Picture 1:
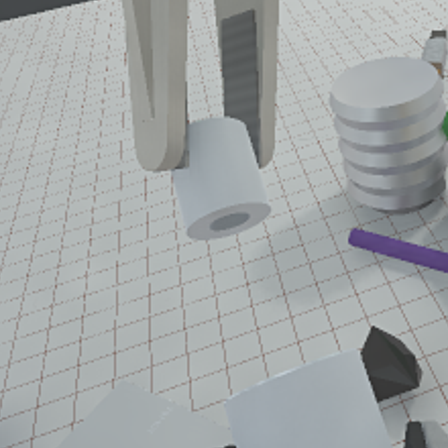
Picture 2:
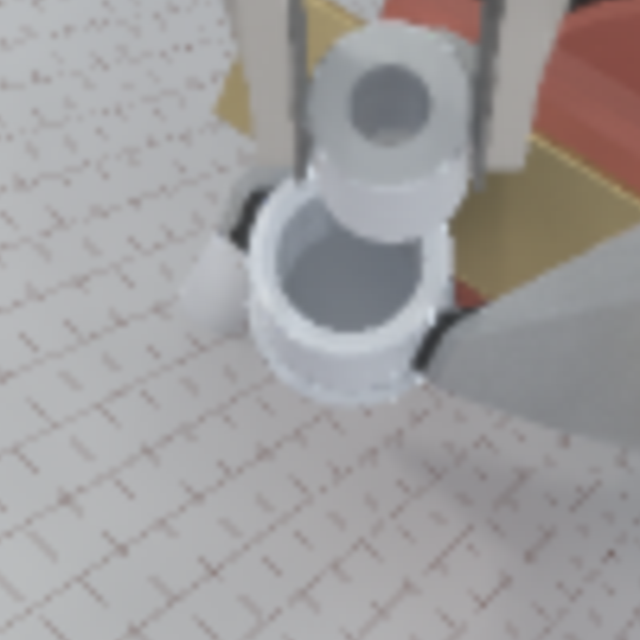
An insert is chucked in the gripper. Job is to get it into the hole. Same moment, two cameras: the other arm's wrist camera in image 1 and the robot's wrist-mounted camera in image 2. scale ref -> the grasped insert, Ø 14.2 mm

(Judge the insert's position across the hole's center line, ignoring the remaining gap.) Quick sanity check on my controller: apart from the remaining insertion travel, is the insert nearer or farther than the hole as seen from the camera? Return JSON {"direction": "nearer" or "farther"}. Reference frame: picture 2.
{"direction": "farther"}

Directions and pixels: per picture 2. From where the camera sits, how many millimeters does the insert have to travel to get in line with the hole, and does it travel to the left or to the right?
4 mm, to the left

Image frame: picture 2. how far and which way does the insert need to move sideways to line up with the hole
4 mm left

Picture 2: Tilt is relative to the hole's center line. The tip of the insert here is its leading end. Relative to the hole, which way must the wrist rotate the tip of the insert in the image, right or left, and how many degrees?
Left, 2 degrees
